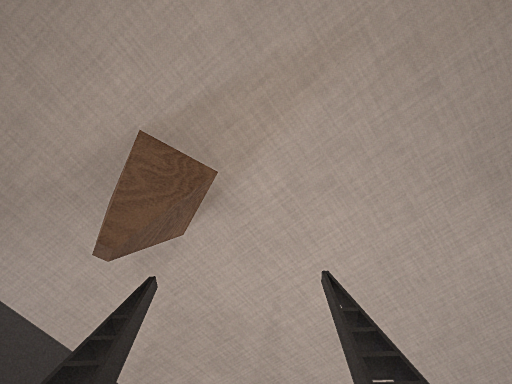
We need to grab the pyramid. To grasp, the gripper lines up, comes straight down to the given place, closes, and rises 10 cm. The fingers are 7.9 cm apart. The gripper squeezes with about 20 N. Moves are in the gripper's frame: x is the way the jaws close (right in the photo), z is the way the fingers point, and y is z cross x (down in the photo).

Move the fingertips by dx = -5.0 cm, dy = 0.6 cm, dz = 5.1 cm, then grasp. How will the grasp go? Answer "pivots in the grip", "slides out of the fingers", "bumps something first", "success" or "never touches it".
slides out of the fingers

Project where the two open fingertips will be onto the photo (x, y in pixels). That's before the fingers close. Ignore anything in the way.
[109, 239] and [227, 235]

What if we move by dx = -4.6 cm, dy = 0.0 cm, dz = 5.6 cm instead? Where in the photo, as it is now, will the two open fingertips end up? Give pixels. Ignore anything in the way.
[116, 227] and [233, 224]

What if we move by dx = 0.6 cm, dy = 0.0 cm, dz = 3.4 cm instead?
[185, 242] and [317, 238]

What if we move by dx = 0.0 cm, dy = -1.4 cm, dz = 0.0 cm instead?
[151, 256] and [323, 251]

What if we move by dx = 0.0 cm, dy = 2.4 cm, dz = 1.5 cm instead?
[172, 297] and [312, 293]

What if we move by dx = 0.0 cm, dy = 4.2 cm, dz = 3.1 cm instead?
[183, 302] and [306, 298]

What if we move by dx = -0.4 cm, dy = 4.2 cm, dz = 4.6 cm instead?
[183, 285] and [297, 282]

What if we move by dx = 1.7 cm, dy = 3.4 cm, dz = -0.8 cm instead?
[196, 346] and [354, 341]
